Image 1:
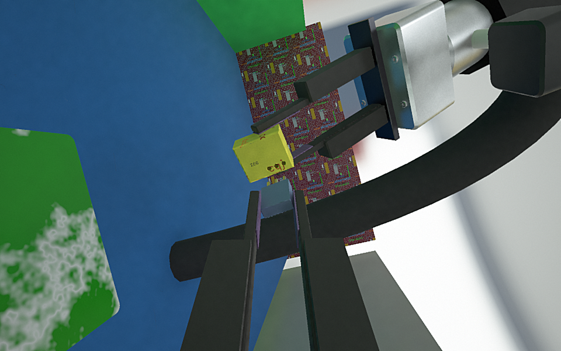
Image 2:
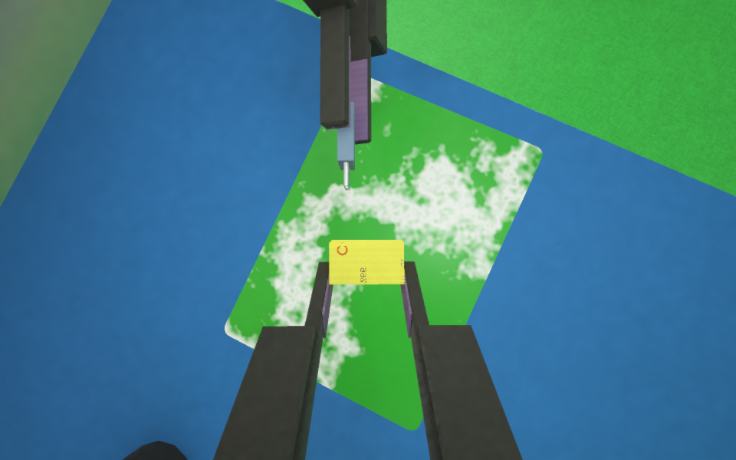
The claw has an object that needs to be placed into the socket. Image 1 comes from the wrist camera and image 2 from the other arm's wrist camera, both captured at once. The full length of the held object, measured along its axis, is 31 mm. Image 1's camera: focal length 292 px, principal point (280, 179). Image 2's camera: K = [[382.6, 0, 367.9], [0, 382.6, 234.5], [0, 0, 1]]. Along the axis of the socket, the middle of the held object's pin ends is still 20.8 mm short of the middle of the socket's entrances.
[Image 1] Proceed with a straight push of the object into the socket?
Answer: Yes. It's lined up and straight, so guide it straight in.

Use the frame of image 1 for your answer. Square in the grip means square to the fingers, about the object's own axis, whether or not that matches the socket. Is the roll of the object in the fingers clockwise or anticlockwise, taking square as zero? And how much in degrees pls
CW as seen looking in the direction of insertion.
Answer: Anticlockwise, 21 degrees

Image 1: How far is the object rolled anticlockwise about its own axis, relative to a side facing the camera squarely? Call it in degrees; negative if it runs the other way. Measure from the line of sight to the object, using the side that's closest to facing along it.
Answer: +21
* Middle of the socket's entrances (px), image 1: (276, 166)
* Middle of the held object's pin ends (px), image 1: (276, 180)
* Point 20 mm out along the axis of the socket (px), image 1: (276, 180)
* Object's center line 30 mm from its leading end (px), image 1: (277, 207)
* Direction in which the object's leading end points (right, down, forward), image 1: [-0.03, -0.46, 0.89]
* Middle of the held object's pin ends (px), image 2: (346, 188)
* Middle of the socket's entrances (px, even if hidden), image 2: (345, 241)
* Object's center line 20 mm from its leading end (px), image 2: (346, 137)
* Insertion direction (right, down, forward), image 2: [0.00, 1.00, -0.05]
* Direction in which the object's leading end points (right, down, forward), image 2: [0.01, 1.00, -0.05]
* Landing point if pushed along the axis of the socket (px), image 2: (346, 241)
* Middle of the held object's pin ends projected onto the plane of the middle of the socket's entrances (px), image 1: (276, 165)
